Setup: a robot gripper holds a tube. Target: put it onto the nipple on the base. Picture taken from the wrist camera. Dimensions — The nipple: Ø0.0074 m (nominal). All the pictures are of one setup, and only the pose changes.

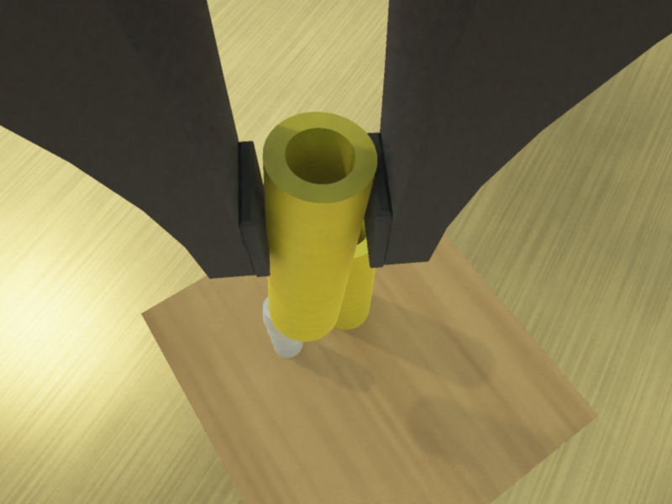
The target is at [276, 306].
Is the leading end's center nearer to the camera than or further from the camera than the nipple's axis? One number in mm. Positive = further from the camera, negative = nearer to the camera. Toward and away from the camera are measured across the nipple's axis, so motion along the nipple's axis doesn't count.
-6.9
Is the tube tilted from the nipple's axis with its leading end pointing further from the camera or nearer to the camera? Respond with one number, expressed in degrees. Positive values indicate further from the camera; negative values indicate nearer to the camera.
-2
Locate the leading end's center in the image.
[304, 308]
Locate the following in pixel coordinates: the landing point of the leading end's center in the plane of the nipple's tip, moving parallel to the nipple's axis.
[308, 331]

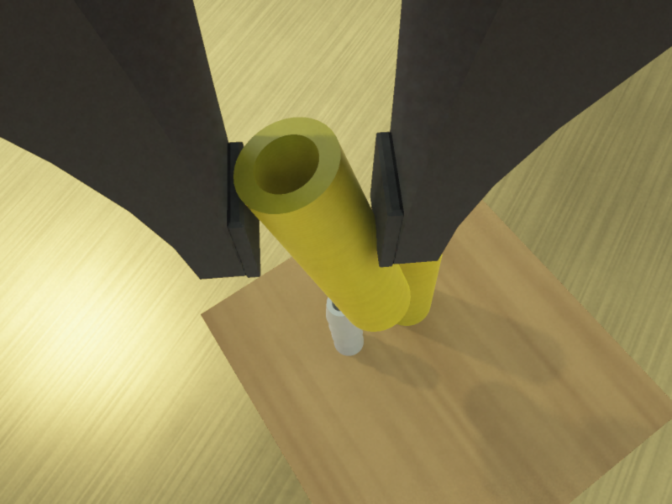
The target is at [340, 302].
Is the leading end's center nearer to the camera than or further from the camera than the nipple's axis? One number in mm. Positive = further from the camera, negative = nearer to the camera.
-4.2
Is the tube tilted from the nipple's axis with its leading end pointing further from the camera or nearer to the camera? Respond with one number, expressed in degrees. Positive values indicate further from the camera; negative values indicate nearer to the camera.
-1
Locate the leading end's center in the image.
[376, 298]
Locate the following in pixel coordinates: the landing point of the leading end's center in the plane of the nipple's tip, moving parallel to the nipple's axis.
[376, 318]

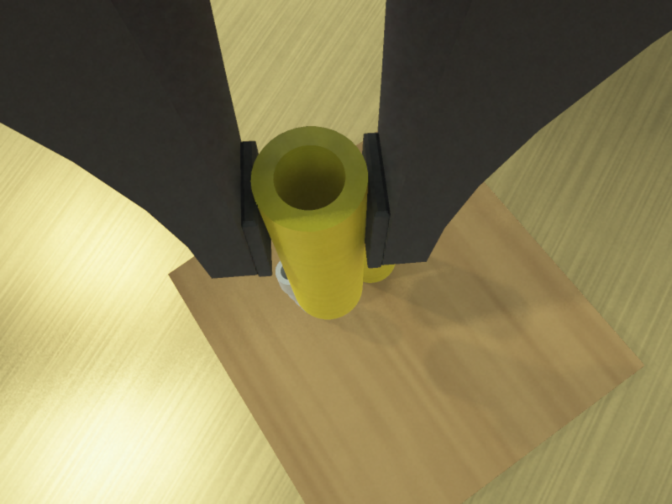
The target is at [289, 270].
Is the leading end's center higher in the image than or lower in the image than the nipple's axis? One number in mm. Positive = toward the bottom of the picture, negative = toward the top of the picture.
4.9
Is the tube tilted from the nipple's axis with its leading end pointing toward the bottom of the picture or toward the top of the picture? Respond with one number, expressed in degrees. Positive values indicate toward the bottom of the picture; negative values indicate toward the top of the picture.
2
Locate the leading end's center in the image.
[328, 286]
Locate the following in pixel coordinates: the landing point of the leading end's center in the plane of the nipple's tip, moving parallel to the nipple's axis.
[333, 293]

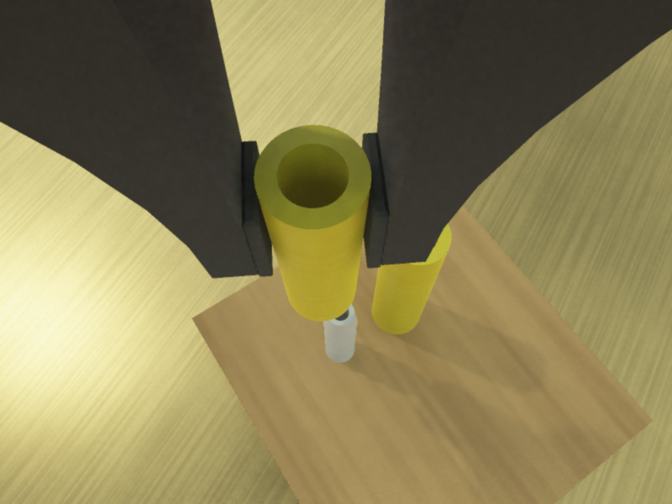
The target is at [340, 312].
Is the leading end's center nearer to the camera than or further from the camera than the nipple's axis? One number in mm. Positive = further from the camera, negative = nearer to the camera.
0.0
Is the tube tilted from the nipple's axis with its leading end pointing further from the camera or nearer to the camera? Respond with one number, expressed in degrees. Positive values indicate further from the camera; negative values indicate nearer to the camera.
6
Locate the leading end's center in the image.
[321, 288]
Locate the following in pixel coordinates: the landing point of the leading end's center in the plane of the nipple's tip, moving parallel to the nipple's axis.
[323, 313]

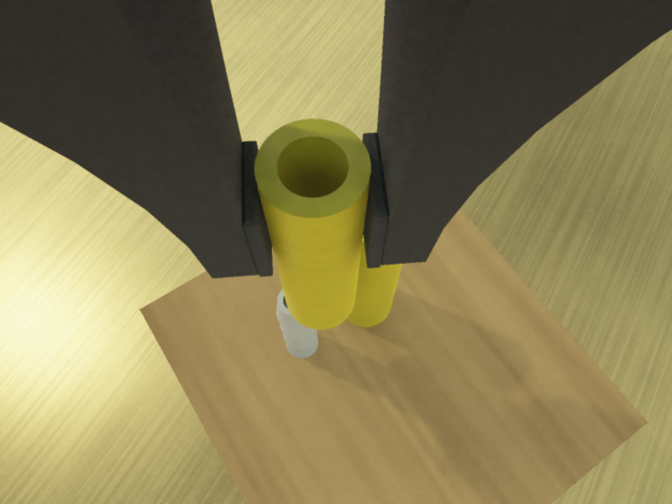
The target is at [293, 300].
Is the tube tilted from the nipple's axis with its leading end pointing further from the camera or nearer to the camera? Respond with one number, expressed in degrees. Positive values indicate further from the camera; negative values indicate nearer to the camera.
2
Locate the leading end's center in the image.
[320, 296]
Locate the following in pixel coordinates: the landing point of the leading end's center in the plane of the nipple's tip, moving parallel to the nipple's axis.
[320, 297]

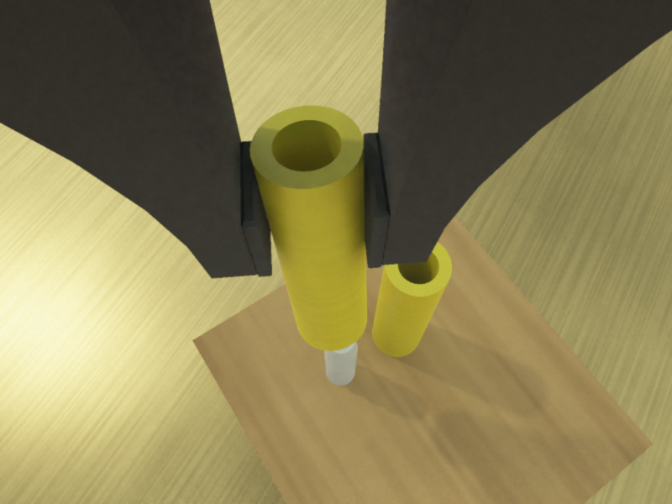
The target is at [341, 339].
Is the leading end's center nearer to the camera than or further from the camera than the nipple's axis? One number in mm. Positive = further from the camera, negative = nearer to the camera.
-0.9
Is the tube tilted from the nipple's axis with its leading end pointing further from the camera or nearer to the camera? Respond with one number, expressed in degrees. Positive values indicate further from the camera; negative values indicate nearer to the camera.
-8
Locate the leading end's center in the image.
[331, 318]
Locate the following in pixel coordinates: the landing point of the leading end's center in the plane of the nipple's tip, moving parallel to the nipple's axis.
[332, 344]

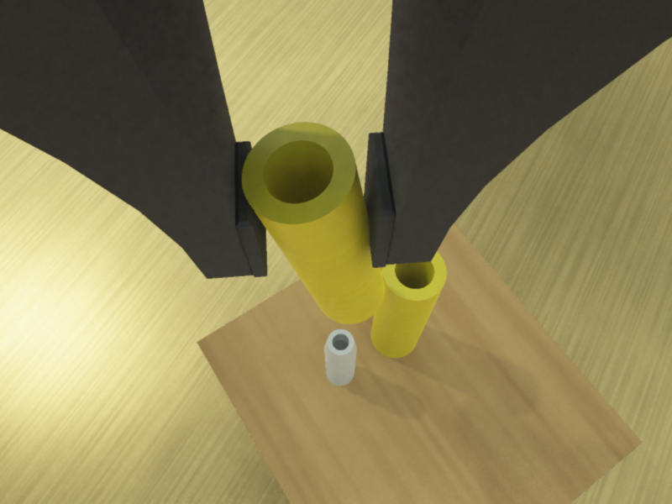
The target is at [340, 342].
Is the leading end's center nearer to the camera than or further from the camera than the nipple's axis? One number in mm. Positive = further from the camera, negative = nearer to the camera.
3.5
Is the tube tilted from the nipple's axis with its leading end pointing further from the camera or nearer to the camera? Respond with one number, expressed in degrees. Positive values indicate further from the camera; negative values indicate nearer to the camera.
4
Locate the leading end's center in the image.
[350, 290]
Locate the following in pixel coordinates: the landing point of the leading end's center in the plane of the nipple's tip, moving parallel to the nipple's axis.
[348, 326]

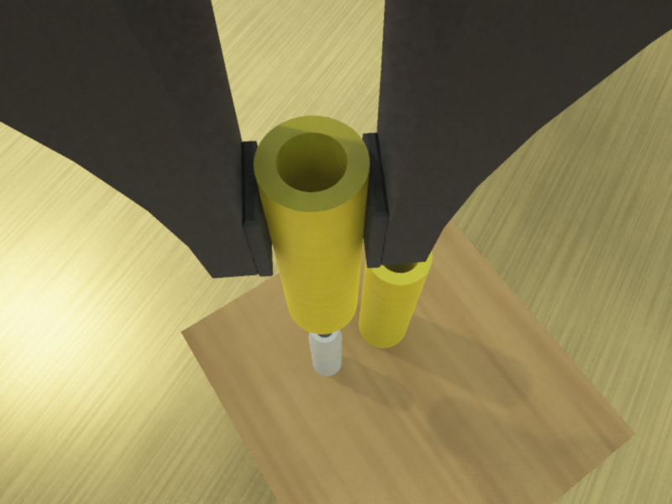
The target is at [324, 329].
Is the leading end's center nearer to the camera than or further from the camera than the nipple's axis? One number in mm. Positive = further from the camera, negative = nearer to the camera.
0.0
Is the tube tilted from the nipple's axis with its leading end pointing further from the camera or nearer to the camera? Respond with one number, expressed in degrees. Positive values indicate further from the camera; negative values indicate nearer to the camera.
0
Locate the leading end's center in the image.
[322, 301]
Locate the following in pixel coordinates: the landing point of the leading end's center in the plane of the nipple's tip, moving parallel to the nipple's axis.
[324, 329]
